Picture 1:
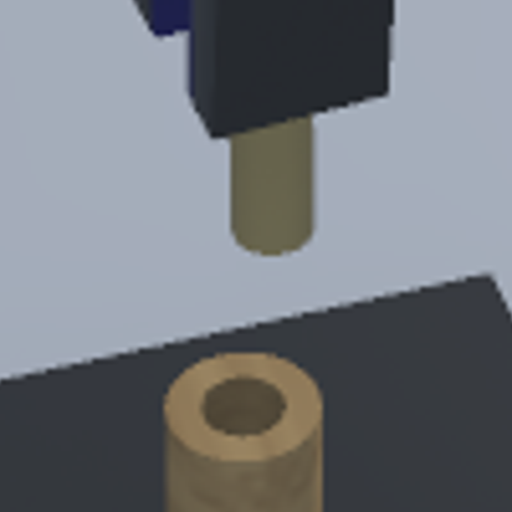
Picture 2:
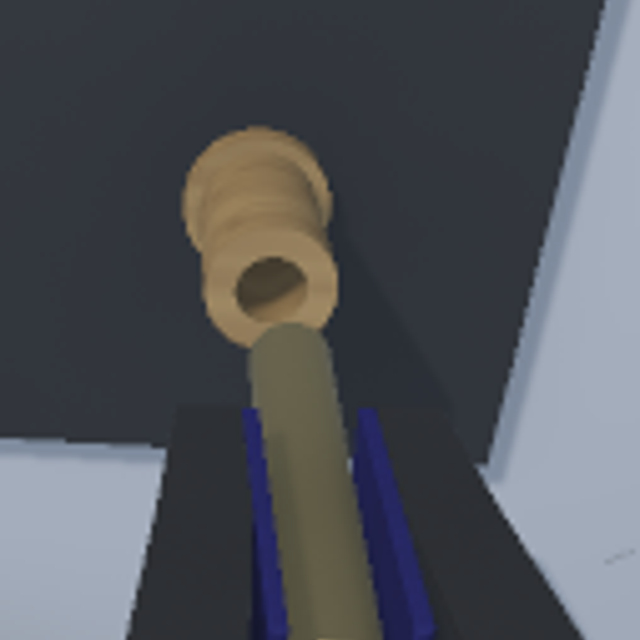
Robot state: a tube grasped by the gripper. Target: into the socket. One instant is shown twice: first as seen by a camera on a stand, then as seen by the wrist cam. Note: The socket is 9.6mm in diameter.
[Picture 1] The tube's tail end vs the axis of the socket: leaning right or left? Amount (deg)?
0.5° left
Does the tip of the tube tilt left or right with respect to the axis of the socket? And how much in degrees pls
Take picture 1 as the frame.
0.5° right
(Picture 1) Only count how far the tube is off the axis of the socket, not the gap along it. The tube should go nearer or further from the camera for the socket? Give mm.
Nearer, 1.4 mm.
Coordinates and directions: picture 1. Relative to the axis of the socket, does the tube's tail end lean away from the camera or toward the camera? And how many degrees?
1.3° away
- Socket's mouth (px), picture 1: x=243, y=406
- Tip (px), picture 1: x=272, y=228
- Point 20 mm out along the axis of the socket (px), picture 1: x=241, y=274
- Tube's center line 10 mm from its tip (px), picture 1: x=271, y=158
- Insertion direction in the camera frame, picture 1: [-0.04, 0.81, 0.58]
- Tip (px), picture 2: x=289, y=358
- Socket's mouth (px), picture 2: x=271, y=290
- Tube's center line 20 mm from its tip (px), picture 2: x=301, y=452
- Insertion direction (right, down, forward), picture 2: [0.00, -0.57, 0.82]
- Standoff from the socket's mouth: 25.6 mm
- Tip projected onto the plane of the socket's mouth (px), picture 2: x=272, y=264
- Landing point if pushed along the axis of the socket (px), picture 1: x=273, y=397
